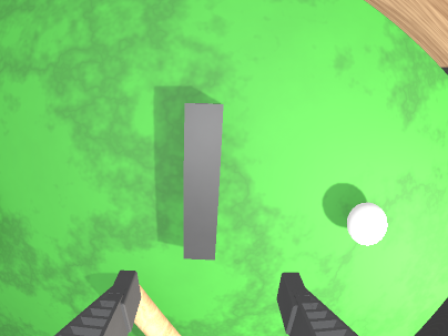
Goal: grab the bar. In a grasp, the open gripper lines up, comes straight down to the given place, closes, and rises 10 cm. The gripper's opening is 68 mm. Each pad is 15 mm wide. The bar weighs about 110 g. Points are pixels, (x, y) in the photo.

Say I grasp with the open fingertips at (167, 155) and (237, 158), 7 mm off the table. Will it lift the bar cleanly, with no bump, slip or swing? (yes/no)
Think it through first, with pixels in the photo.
Way in: clear.
The fingers overlap it by 17 mm from their tips.
Width at the pads: 32 mm
Once gripped, the pads press on it head-on.
Weight: about 110 g
Center of mass: (201, 184), 27 mm horizontally from the middle of where it's gripped
The pads can hold that.
Answer: yes
